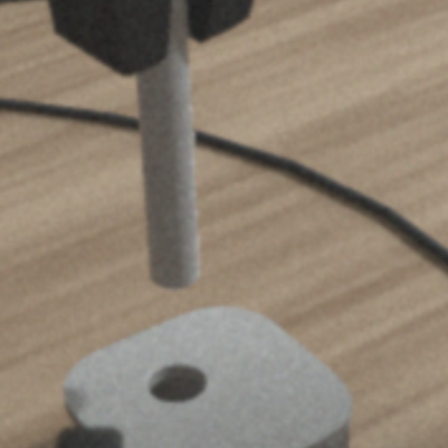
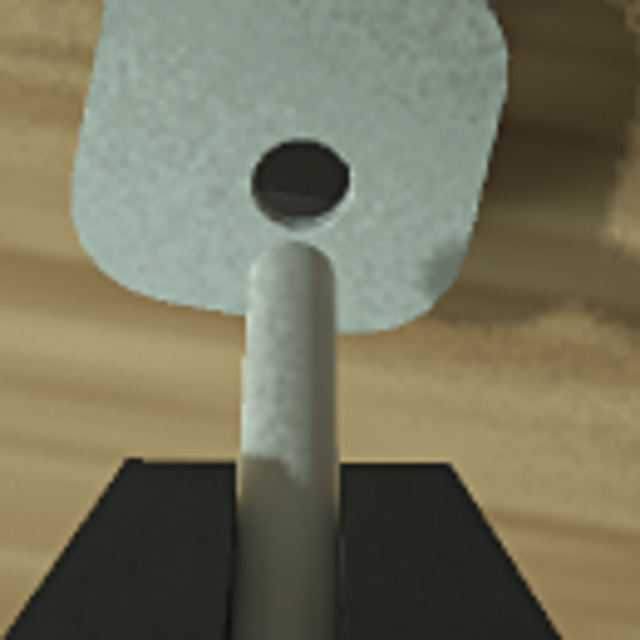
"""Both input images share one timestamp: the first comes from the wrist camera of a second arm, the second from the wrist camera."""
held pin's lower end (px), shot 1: (174, 279)
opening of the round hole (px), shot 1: (176, 382)
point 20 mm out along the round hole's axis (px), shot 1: (168, 258)
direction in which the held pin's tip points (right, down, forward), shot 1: [0.04, 0.86, 0.51]
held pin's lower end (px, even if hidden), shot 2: (292, 276)
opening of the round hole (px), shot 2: (302, 185)
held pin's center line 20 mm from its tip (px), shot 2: (290, 410)
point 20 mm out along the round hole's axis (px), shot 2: (301, 300)
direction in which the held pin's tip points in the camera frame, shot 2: [-0.01, -0.32, 0.95]
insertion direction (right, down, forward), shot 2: [-0.01, -0.32, 0.95]
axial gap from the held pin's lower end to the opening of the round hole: 1.6 cm
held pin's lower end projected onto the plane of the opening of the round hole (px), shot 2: (294, 183)
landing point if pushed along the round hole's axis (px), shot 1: (180, 381)

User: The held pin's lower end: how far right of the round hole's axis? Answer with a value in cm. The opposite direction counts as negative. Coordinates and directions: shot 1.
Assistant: +0.1

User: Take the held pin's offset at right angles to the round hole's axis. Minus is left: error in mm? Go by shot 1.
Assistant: 1 mm

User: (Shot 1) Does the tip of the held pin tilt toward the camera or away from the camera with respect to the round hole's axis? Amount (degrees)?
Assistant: 0°
